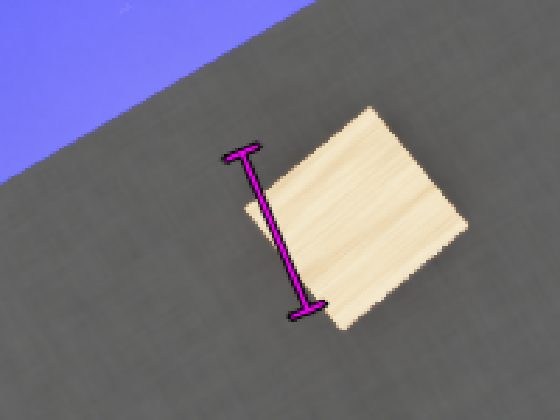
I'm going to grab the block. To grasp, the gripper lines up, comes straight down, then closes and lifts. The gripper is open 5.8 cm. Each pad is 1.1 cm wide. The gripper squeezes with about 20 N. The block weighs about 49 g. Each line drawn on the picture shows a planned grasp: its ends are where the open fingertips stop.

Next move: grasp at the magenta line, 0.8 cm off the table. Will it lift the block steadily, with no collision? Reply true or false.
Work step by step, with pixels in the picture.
Open fingertips: (241, 152) and (307, 310)
Way in: a finger hits the block at (320, 303).
Answer: false
